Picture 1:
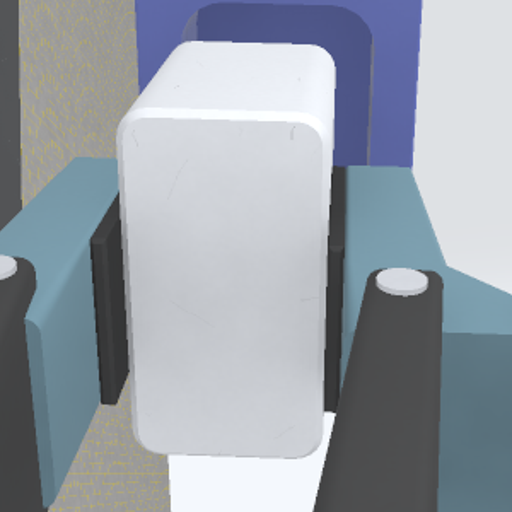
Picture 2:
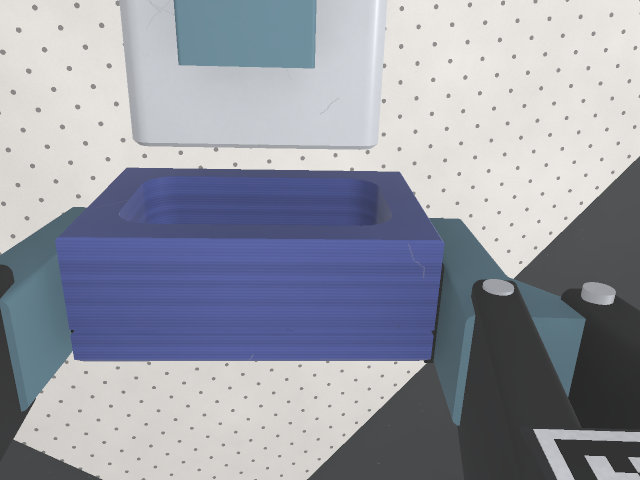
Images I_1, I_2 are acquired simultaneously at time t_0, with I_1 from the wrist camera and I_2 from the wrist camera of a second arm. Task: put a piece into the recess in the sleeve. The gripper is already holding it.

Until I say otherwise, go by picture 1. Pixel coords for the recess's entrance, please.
[276, 163]
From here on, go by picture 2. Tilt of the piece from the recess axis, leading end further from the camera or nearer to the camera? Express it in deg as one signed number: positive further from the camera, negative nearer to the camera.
0.0
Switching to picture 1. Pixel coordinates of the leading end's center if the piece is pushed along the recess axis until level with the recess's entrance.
[259, 163]
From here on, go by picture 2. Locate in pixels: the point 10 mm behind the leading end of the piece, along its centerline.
[258, 81]
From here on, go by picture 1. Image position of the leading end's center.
[252, 190]
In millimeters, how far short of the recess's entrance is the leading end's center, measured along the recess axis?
12 mm
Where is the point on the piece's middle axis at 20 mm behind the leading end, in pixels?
[238, 247]
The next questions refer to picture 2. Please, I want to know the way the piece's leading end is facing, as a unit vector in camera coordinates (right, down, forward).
[-0.03, 0.92, 0.38]
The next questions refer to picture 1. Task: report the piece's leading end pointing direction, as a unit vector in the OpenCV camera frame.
[0.03, -0.37, 0.93]
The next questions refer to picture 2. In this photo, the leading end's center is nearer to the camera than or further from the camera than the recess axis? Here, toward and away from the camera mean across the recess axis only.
Further
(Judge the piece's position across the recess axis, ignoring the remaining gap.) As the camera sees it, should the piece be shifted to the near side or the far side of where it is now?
the near side
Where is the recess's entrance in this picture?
[259, 198]
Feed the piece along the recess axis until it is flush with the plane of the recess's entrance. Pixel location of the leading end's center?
[260, 194]
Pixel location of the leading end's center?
[259, 135]
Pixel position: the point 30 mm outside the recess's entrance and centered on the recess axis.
[257, 35]
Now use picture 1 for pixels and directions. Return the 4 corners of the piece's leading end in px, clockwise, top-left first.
[174, 45], [330, 49], [322, 321], [183, 317]
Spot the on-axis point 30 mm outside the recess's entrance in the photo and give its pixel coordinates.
[260, 242]
